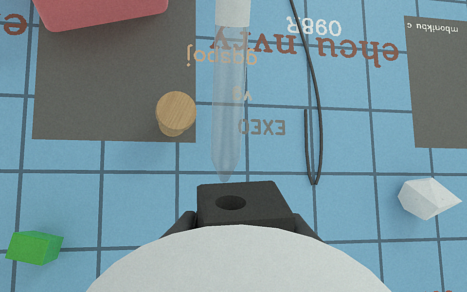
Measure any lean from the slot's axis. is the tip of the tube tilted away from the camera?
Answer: yes
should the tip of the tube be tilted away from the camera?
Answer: no
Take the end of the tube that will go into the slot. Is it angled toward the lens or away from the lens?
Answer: Away from the lens
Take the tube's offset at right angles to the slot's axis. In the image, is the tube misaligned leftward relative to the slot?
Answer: Yes
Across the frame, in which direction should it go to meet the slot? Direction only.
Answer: right
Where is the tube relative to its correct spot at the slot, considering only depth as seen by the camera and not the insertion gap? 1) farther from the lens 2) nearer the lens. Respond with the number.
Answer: 1
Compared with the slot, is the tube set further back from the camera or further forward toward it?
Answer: Further back
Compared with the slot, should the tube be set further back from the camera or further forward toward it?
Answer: Further forward
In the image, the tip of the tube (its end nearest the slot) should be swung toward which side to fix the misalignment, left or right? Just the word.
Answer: right
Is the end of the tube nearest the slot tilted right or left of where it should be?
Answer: left
